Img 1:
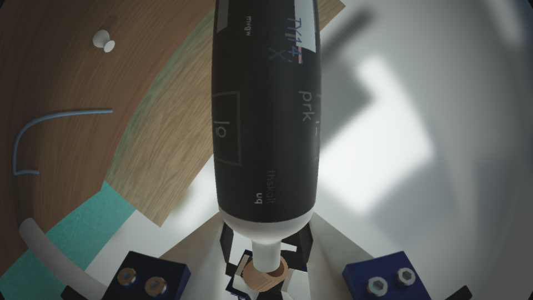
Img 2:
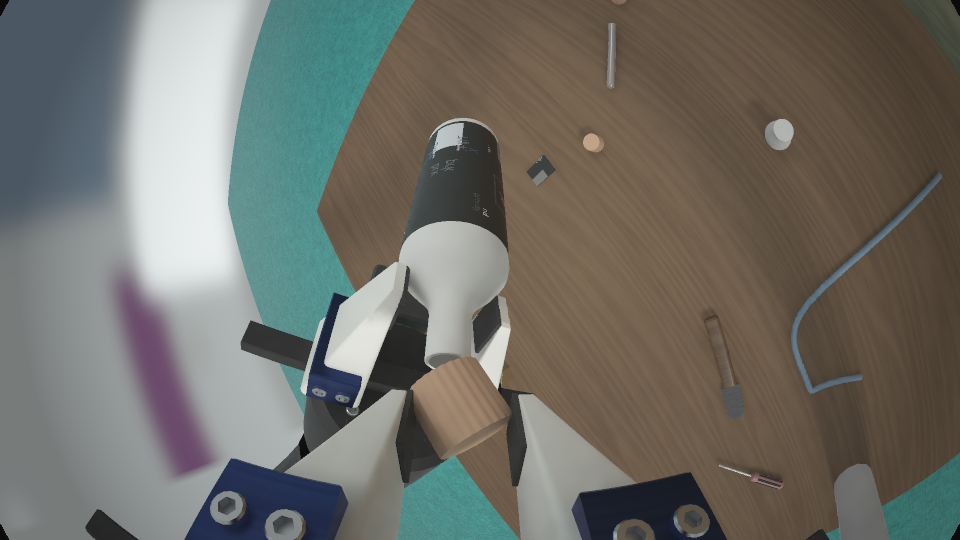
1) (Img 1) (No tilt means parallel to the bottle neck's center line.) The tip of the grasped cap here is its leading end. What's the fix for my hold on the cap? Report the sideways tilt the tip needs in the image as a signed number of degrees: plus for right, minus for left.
-30°
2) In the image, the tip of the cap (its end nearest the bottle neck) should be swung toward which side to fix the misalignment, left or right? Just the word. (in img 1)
left
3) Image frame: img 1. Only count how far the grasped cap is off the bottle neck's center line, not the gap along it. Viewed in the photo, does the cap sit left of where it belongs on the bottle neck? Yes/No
No
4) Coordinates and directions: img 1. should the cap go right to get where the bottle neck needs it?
no
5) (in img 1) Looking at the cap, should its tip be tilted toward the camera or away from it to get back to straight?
away
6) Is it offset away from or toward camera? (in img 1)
Away
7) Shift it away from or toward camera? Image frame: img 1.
Toward
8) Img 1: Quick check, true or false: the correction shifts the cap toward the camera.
True
